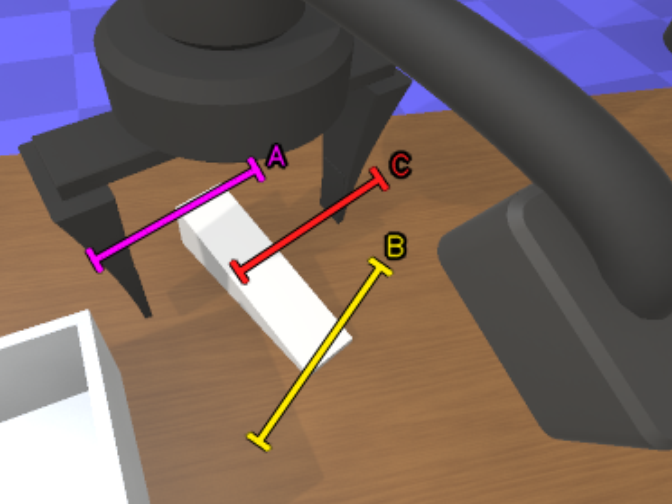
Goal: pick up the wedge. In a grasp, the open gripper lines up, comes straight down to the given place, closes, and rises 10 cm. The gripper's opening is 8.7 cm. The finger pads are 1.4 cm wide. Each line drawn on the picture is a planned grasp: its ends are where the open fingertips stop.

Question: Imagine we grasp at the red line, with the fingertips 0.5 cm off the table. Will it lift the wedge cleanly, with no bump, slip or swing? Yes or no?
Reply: No
